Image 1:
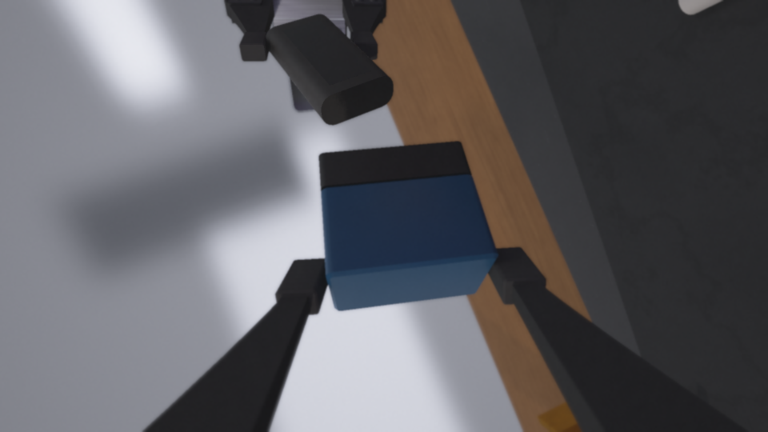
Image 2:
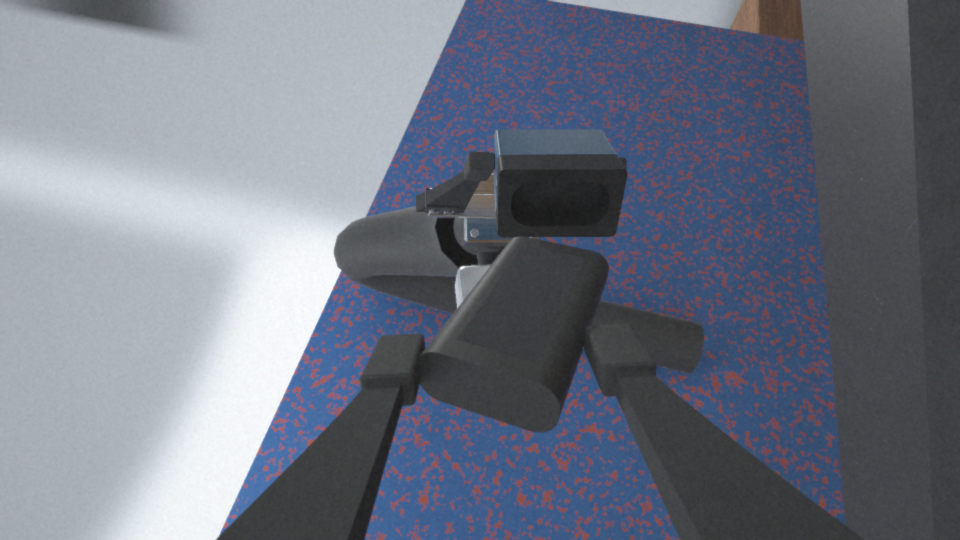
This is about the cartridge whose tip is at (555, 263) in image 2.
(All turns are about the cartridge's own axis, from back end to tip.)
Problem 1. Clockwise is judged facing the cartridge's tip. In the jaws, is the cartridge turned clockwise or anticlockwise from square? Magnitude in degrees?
5° anticlockwise

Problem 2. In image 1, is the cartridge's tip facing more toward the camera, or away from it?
toward

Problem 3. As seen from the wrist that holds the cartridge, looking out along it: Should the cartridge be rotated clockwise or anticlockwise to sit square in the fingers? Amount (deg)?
5° anticlockwise

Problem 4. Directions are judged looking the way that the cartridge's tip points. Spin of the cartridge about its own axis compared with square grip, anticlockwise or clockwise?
clockwise
